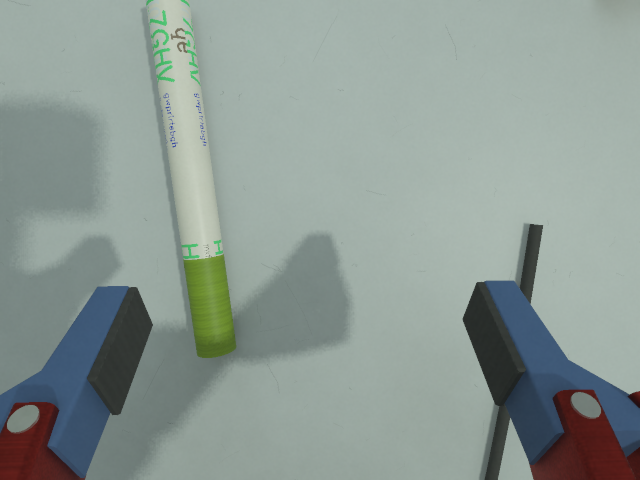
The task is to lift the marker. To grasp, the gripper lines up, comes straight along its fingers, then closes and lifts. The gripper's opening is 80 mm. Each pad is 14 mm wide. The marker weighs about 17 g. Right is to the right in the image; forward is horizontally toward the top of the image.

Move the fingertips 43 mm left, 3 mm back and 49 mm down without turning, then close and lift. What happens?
The fingers miss it, and close on air.

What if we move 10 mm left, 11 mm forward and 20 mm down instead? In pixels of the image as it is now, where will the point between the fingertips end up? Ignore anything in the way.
[276, 248]

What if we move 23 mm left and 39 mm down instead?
[241, 275]

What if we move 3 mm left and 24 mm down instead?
[300, 283]

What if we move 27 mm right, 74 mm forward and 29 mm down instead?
[395, 40]

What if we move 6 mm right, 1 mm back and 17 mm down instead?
[328, 292]

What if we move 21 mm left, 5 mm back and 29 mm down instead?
[243, 295]

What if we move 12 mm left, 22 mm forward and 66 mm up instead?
[150, 229]

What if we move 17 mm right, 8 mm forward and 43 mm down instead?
[357, 249]
